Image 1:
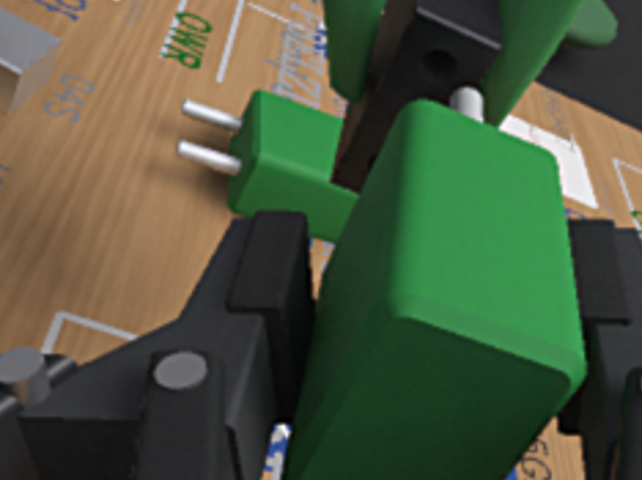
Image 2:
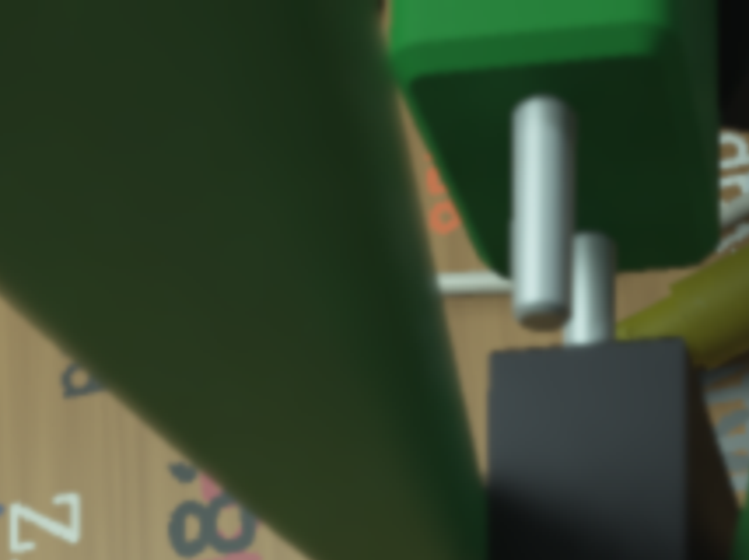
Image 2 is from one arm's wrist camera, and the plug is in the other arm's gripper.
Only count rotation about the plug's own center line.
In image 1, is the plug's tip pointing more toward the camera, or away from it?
Away
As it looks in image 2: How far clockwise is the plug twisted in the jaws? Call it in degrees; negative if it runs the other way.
-24
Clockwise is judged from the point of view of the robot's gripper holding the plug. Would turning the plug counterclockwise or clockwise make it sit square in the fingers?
Counterclockwise
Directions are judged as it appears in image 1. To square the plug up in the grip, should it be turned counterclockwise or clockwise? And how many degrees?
Counterclockwise, 24 deg
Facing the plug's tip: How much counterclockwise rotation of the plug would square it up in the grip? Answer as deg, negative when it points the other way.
-24
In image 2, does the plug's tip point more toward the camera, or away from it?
Toward
